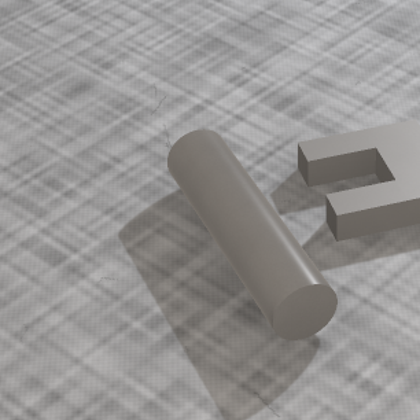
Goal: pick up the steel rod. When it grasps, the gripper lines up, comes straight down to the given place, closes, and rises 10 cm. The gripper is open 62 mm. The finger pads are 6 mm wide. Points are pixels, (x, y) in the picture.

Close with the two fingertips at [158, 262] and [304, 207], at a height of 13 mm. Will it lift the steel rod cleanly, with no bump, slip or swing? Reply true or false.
true
